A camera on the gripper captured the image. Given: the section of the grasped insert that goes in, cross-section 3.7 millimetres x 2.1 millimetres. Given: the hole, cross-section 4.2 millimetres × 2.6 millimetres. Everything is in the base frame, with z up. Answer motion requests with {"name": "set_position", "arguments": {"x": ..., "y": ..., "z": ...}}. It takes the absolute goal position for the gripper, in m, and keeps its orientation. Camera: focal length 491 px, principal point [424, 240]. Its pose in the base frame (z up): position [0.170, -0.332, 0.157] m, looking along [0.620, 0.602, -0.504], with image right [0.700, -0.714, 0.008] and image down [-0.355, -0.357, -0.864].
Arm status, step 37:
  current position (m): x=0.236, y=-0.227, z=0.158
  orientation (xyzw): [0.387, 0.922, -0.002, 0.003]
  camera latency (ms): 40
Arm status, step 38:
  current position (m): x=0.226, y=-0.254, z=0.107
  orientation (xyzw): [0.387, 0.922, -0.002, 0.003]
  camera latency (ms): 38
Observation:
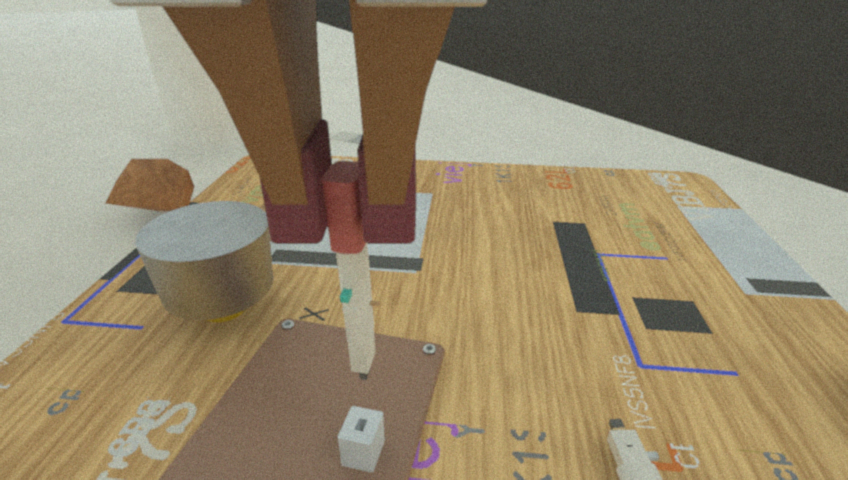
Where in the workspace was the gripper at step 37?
x=0.236, y=-0.227, z=0.158

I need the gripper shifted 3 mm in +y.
{"name": "set_position", "arguments": {"x": 0.226, "y": -0.251, "z": 0.107}}

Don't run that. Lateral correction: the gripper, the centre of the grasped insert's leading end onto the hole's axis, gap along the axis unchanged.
{"name": "set_position", "arguments": {"x": 0.223, "y": -0.255, "z": 0.107}}
